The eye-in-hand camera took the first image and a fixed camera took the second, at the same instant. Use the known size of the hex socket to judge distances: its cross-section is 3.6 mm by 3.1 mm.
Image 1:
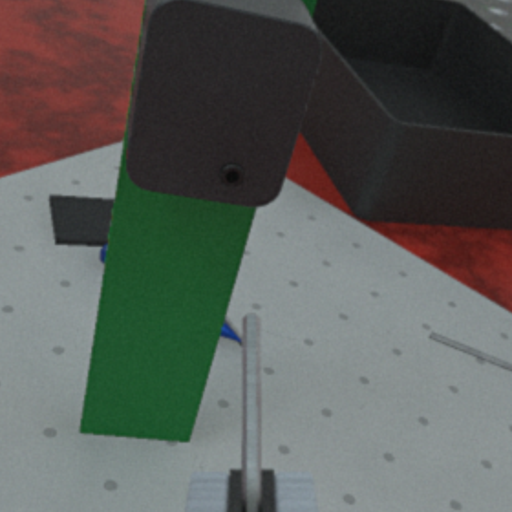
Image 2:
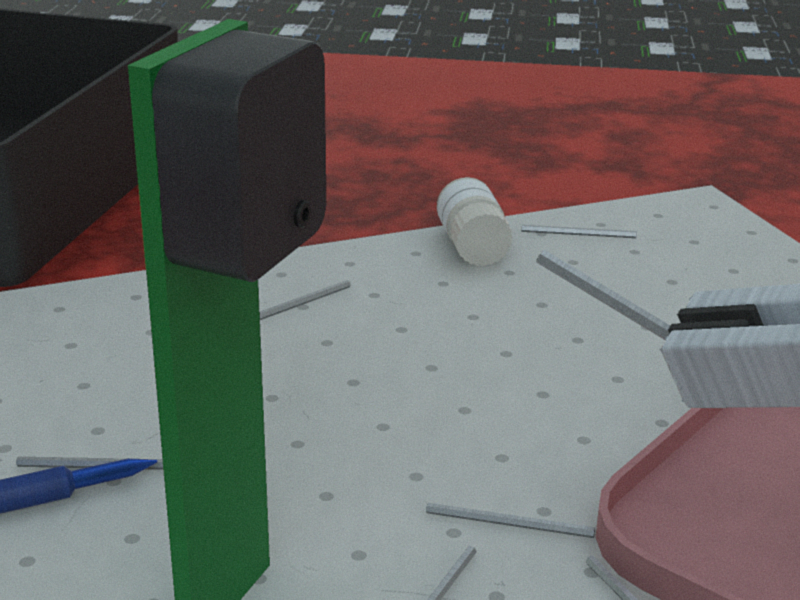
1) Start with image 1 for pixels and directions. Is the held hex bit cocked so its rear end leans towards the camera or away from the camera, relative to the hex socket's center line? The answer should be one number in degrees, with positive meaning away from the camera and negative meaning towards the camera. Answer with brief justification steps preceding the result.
If it were straight, the held hex bit would be seen about 40° from end-on
It's seen about 61° from end-on
Its rear end leans 61 - 40 = 21° away from the camera, so its tip points towards the camera
Answer: 21
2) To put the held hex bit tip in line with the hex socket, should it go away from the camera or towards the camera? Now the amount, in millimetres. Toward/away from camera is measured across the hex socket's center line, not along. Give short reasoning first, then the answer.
Image 1: tip at (251, 317), hex socket at (232, 177)
Image 2: tip at (539, 255), hex socket at (305, 214)
Let g be the gap along the axis, d the offset away from image 1's camera, and s the offset to the right in image 1
s ≈ -0.7 mm
In image 1 it looks 25.0 mm out along the axis: 0.5 g + 0.87 d = 25.0
In image 2 it looks 48.7 mm out along the axis: 0.9 g + 0.33 d + 0.29 s = 48.7
Solving: g = 55.5 mm, d = -3.2 mm
Answer: away, 3.2 mm
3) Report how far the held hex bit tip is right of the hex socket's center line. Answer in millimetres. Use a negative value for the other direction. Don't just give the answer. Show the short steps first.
Tip at (251, 317), hex socket at (232, 177)
Gap along the axis ≈ 55.7 mm
Pushed straight in, it lands at (227, 165)
Its miss has a component of 3.0 px left
Scale that way ≈ 4.25 px/mm
Offset = 3.0 / 4.25 = 0.7 mm
Answer: -0.7
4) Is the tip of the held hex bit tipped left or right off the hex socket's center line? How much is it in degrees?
right, 8°
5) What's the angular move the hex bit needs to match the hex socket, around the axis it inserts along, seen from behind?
15 degrees clockwise
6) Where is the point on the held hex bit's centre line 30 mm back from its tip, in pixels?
(251, 478)
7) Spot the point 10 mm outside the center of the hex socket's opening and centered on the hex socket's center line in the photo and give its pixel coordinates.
(235, 199)
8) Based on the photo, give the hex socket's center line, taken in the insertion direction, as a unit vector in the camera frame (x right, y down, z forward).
[-0.10, -0.65, 0.75]
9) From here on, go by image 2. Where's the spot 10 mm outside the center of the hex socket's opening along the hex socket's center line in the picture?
(345, 222)
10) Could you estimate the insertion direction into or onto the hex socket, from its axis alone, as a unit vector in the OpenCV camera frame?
[-0.91, -0.21, 0.36]
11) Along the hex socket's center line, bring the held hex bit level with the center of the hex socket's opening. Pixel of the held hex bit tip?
(301, 206)
